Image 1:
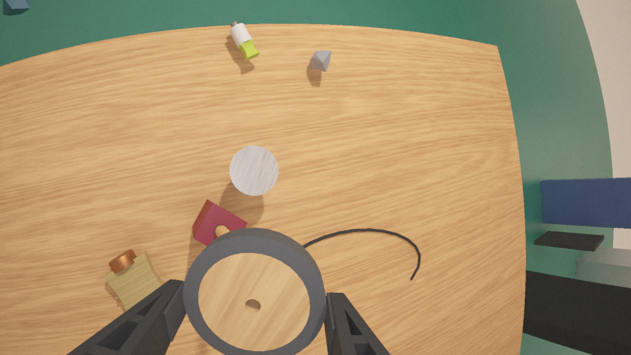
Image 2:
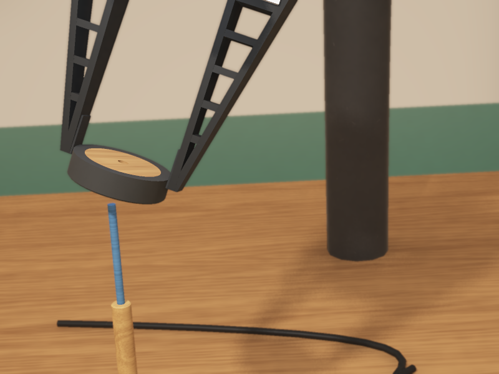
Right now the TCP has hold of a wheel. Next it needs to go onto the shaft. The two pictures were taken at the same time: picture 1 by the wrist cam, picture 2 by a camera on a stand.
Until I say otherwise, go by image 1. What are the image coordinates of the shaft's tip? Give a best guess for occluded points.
[258, 278]
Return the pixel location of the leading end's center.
[257, 290]
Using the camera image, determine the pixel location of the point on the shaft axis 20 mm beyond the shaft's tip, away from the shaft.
[271, 294]
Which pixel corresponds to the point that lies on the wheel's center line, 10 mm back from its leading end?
[253, 303]
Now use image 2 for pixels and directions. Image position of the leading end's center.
[116, 185]
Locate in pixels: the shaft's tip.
[111, 204]
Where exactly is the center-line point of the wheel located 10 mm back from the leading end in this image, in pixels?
[122, 166]
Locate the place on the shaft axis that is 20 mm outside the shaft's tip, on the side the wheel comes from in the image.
[107, 164]
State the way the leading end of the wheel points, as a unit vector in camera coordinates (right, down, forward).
[-0.30, 0.92, 0.23]
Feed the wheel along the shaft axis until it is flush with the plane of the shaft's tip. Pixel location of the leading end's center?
[118, 203]
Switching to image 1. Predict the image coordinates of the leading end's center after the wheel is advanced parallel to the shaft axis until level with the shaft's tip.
[251, 283]
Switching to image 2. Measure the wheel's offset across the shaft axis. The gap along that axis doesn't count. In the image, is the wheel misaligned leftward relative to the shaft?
No
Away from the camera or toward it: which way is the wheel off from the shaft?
away
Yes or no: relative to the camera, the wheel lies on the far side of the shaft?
Yes
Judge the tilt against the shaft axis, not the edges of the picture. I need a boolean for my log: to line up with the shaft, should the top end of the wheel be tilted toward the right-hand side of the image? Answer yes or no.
no
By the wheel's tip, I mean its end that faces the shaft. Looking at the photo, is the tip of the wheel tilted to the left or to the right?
To the left.
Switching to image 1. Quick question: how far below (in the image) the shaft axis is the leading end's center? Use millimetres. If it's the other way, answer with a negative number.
2.0
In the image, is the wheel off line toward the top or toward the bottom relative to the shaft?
Toward the bottom
